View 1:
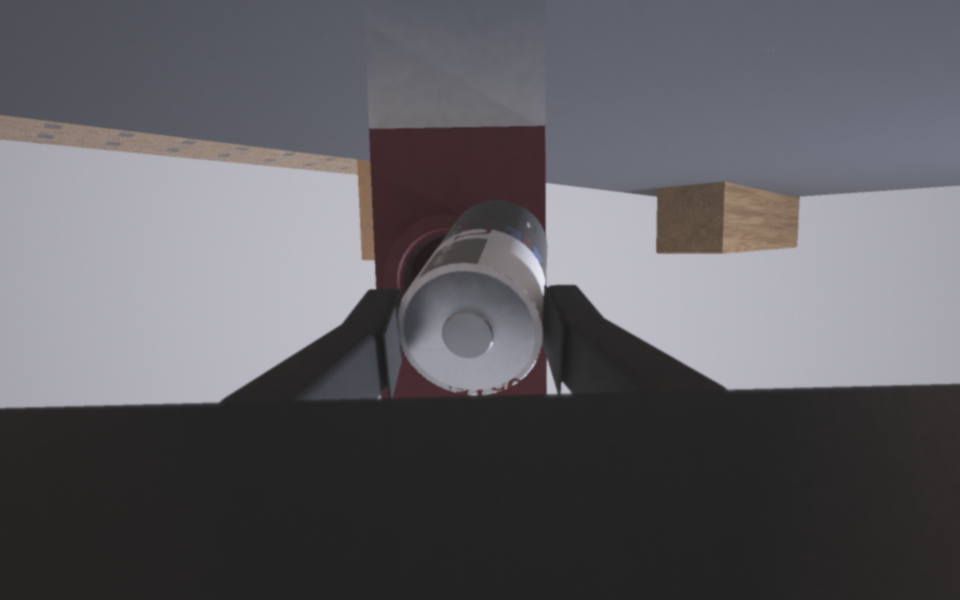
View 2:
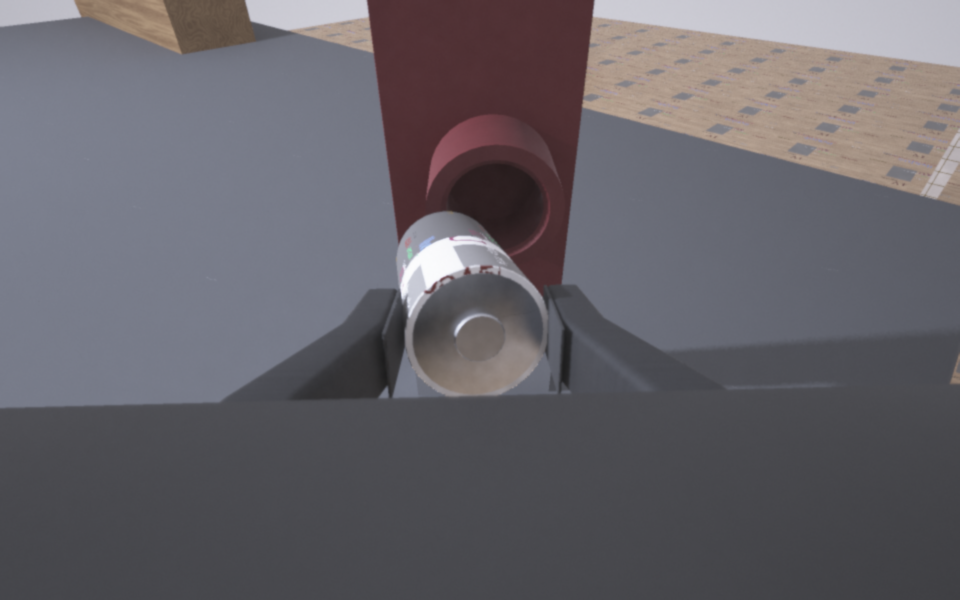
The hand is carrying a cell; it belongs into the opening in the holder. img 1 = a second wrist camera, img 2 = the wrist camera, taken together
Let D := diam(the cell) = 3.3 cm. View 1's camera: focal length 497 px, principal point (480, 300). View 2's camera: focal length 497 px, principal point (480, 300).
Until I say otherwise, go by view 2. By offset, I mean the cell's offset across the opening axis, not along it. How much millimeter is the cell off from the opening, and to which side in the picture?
16.9 mm to the left

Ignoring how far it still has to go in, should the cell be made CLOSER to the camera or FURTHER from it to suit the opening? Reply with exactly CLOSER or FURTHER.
CLOSER

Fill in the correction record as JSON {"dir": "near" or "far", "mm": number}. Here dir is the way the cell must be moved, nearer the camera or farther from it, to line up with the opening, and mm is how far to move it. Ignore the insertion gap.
{"dir": "near", "mm": 11.1}

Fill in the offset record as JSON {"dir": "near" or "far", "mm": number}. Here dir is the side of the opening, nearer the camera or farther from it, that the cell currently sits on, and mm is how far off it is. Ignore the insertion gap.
{"dir": "far", "mm": 11.1}

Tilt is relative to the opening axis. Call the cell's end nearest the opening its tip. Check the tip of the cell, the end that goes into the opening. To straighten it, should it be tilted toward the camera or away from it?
Toward the camera

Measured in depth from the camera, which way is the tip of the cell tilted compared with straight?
Away from the camera

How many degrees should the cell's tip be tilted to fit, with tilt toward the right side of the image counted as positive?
9.3°
